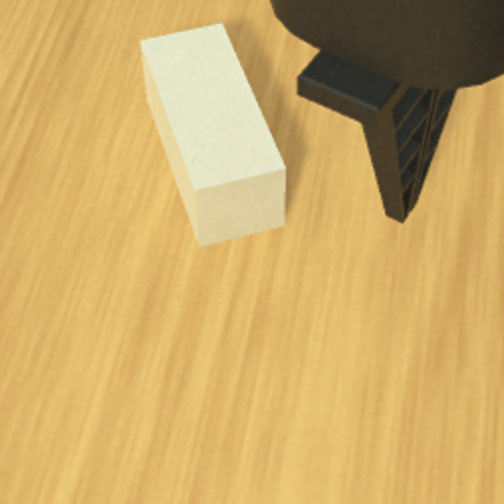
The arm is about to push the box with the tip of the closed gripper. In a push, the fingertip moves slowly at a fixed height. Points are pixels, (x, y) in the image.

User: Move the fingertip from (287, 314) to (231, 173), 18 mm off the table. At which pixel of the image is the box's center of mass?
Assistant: (211, 131)

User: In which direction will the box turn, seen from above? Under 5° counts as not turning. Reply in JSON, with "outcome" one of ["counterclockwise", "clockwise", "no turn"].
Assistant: {"outcome": "no turn"}
